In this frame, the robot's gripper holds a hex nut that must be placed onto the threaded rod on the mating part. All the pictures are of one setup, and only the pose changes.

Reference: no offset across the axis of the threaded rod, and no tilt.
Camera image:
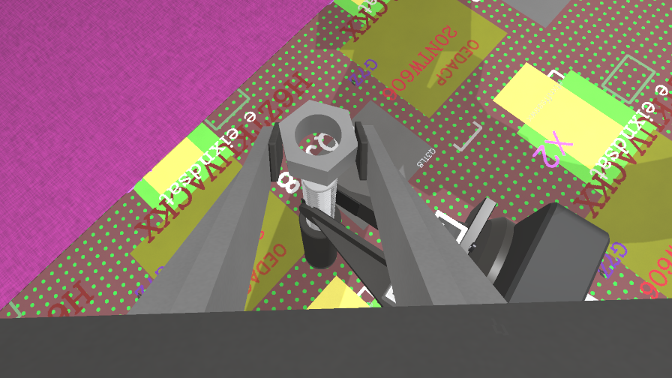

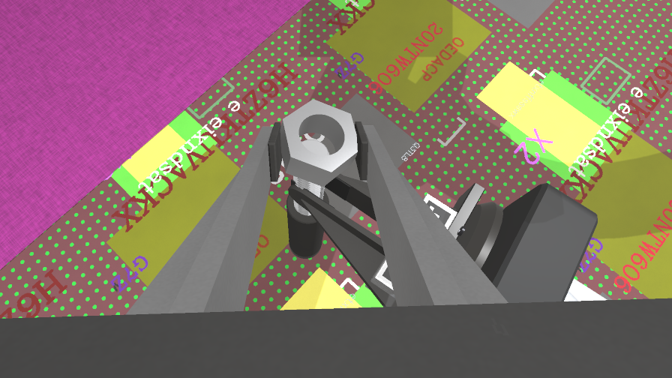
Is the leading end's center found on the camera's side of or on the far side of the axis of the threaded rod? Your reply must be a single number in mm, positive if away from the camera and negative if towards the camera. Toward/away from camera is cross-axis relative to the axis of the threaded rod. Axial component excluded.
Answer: -7

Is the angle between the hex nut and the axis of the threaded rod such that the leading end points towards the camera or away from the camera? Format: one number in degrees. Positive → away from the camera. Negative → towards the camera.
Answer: -1

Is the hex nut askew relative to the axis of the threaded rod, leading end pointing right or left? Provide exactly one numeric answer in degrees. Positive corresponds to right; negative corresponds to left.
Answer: -9

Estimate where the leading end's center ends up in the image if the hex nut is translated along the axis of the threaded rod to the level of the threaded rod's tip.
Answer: (313, 170)

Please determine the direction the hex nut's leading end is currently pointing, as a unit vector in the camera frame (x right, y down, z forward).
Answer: [-0.24, 0.38, 0.89]

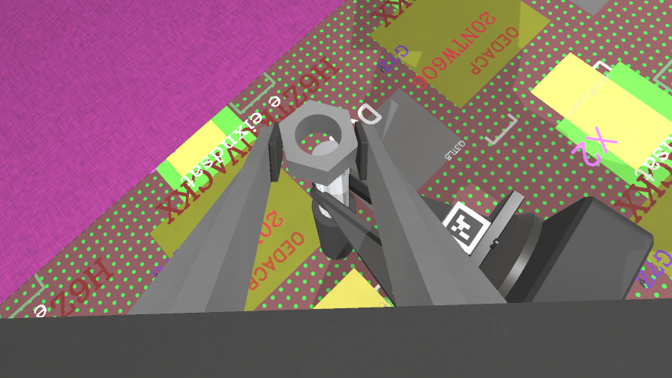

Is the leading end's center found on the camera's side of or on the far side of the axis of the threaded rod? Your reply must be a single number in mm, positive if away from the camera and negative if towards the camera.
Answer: -1

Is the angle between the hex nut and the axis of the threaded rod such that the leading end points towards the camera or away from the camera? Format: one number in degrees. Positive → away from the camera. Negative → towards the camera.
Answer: -1

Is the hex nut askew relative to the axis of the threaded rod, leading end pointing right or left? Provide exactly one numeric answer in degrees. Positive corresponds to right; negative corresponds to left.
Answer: -3

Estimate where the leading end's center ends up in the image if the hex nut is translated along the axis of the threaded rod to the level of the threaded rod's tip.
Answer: (319, 160)

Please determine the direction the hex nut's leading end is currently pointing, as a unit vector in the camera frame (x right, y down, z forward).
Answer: [-0.03, 0.38, 0.93]

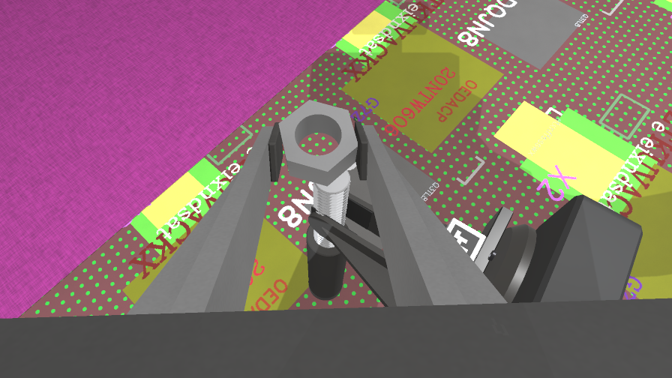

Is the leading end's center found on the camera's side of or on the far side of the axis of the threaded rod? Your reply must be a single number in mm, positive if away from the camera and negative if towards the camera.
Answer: +1

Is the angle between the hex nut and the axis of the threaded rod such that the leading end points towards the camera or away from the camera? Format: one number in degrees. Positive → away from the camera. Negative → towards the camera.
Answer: +8

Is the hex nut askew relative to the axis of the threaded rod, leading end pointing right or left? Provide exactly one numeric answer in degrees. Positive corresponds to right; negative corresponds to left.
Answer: +1

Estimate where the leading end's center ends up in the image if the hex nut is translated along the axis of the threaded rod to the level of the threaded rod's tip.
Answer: (318, 175)

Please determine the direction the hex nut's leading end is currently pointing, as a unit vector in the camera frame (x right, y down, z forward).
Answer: [-0.03, 0.38, 0.93]
